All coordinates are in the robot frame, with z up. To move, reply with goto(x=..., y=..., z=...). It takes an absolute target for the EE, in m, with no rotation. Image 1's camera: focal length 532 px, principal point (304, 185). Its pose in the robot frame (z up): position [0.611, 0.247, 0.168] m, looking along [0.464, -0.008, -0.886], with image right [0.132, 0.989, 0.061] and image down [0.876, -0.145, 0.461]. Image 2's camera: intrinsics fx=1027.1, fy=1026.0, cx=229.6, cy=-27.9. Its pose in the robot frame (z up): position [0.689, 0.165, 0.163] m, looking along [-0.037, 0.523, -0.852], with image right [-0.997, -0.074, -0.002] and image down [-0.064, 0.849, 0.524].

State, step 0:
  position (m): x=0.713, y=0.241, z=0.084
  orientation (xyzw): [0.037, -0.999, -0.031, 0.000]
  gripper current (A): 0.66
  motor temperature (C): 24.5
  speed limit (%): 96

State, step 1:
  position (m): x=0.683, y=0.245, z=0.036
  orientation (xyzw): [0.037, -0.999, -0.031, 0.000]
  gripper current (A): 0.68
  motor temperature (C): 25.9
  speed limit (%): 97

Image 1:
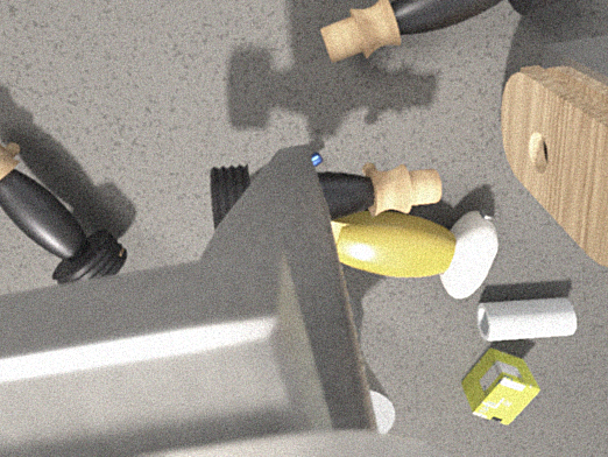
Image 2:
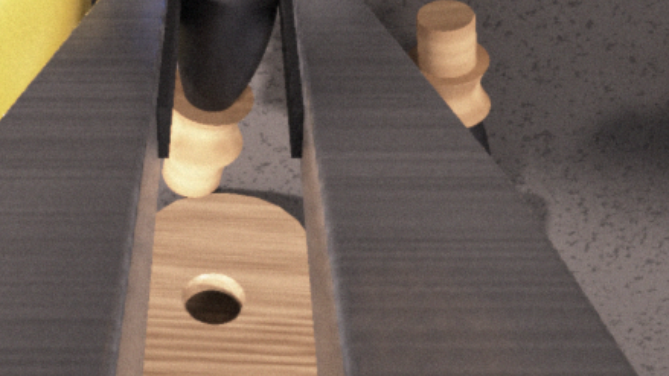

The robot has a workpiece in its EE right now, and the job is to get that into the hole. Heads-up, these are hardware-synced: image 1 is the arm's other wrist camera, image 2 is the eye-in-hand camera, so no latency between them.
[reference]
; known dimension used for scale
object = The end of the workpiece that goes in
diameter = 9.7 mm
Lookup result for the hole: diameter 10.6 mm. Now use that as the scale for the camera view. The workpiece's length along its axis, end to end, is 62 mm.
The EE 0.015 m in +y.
goto(x=0.683, y=0.260, z=0.036)
